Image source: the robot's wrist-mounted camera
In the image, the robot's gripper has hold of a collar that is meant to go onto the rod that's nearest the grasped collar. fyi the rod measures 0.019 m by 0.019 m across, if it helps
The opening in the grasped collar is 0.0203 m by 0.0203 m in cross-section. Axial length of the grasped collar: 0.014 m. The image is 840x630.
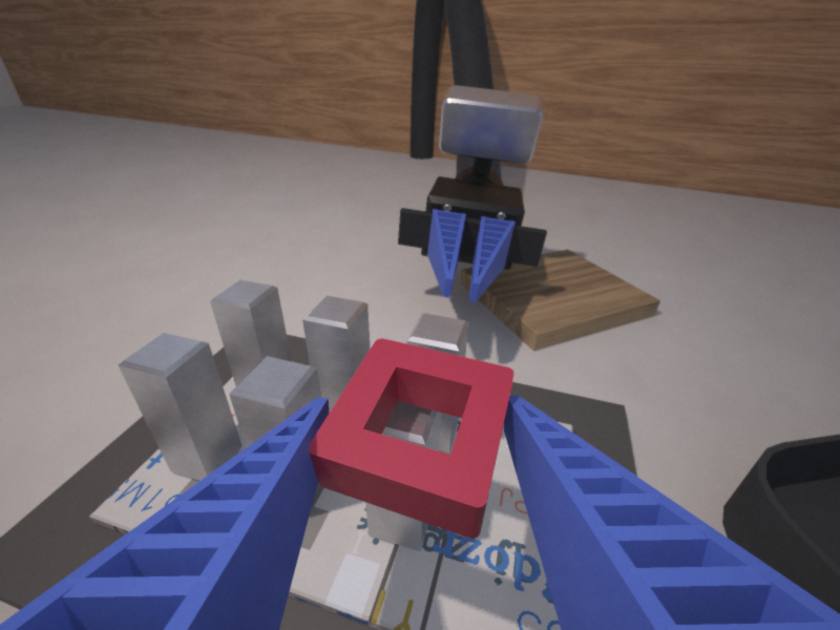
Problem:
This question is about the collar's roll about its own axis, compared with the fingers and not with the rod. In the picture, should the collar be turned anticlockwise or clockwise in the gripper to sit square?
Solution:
anticlockwise
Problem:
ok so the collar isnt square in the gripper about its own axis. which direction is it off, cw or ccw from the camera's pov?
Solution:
cw
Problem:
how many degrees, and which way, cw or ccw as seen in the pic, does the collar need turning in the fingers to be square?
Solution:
19.6° ccw
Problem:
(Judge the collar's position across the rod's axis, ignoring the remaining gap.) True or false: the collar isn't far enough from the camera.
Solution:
True
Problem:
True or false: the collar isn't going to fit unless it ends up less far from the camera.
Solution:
False
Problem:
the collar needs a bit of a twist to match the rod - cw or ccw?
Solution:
ccw
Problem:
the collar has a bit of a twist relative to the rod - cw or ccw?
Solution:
cw
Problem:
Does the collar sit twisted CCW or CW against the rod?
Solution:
It sits twisted 2.1° CW.
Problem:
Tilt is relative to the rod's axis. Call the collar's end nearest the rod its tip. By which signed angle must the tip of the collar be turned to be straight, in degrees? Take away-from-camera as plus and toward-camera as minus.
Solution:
-5.4°
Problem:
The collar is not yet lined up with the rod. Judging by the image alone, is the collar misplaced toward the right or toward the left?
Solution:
Toward the right
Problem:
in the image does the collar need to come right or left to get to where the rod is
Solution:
left
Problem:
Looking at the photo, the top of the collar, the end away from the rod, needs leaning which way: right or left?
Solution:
right
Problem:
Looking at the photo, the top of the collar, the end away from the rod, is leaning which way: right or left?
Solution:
left
